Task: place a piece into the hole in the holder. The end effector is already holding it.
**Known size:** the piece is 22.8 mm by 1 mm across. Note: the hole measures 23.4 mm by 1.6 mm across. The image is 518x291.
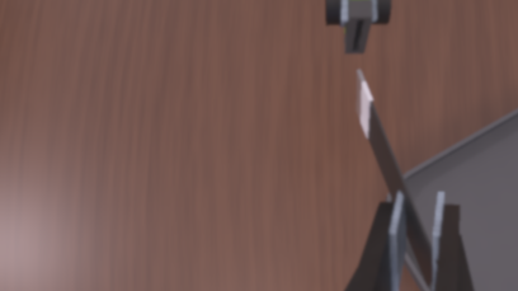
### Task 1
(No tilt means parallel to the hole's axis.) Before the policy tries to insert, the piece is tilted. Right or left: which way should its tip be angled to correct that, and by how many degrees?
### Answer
Right, 16.5 degrees
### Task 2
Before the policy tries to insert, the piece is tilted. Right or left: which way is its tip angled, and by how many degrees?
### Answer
Left, 16.5 degrees
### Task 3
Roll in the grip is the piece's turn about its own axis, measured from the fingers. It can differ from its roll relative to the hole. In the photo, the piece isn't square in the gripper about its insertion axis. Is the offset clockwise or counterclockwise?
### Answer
Clockwise
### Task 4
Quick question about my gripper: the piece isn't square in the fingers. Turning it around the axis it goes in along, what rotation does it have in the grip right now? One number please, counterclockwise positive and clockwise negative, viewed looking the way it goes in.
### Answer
-10.3°
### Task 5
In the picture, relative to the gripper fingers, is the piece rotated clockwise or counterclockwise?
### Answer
It's rotated clockwise.
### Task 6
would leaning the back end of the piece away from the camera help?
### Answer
yes
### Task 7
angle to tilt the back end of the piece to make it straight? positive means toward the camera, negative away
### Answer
-13.4°
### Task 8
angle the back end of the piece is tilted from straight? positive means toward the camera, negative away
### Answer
+13.4°
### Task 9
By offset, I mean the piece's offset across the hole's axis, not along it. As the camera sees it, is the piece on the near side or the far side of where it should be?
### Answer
the far side
